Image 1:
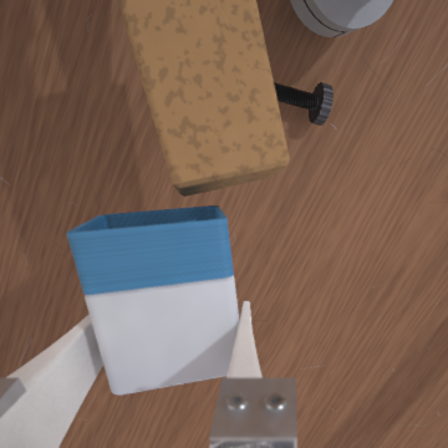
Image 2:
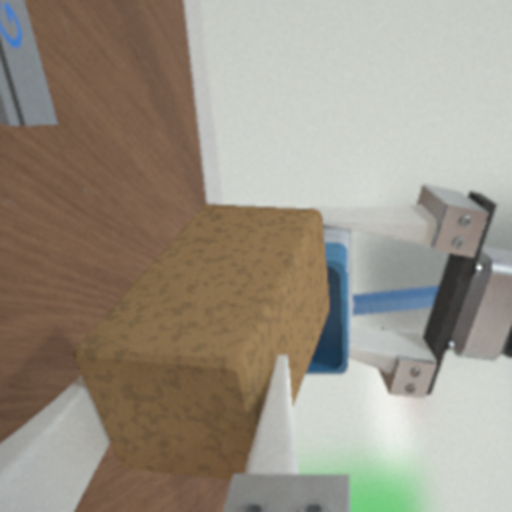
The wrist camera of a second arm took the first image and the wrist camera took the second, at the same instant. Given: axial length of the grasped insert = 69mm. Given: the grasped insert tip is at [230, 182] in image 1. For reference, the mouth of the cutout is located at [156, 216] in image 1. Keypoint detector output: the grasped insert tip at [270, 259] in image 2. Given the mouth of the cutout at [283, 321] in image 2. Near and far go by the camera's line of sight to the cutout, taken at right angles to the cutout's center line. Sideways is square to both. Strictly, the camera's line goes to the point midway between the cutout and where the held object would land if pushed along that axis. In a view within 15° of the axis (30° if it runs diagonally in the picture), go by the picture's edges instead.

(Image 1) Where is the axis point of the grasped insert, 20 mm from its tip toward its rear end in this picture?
[213, 116]

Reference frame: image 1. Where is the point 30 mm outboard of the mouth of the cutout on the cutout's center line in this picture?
[135, 110]

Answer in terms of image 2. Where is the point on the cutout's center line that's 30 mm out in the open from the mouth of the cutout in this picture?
[268, 369]

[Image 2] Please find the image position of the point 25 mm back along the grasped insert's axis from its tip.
[243, 305]

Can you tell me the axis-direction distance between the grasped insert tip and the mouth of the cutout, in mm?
9

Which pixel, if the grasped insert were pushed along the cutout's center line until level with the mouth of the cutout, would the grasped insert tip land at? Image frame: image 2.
[274, 249]

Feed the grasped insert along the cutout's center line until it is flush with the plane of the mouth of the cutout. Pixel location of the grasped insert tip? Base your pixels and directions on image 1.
[233, 209]

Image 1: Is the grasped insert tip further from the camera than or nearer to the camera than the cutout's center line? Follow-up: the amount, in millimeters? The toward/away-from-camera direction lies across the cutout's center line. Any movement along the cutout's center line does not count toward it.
0 mm

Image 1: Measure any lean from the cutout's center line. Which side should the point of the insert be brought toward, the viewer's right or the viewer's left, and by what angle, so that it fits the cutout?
The viewer's left, 7.6°

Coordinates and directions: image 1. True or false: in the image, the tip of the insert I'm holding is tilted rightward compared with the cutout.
True

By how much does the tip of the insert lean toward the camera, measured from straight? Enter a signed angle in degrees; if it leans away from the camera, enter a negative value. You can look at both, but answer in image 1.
8.2°

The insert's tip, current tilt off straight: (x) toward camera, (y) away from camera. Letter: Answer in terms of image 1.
x

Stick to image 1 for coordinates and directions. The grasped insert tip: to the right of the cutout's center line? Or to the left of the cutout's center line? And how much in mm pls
25 mm right

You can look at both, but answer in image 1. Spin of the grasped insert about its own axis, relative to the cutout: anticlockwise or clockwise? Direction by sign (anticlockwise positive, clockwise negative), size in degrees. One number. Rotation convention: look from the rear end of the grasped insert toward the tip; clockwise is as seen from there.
0.0

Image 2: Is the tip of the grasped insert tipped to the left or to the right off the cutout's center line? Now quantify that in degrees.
4.4° right
